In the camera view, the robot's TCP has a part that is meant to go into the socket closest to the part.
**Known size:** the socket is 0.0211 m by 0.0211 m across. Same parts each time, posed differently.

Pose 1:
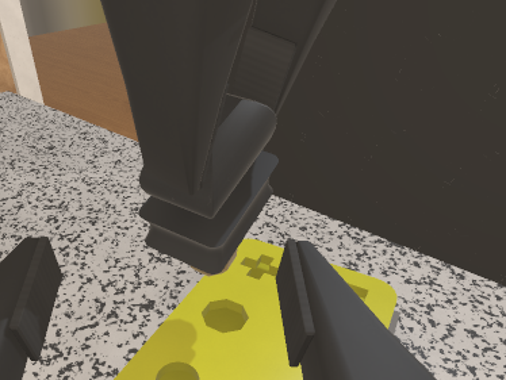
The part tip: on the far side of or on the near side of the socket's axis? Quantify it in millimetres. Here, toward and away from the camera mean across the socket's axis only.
3.9 mm to the far side
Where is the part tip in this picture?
(210, 260)

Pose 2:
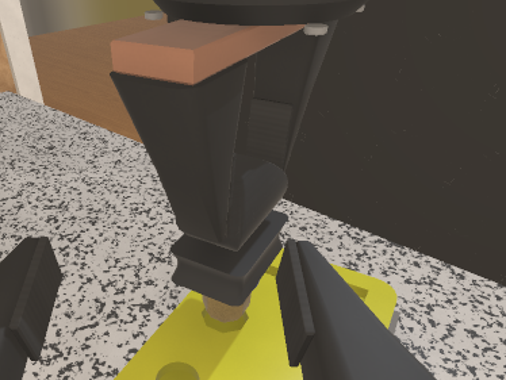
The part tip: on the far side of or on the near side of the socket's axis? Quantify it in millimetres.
0.2 mm to the near side
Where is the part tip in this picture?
(225, 309)
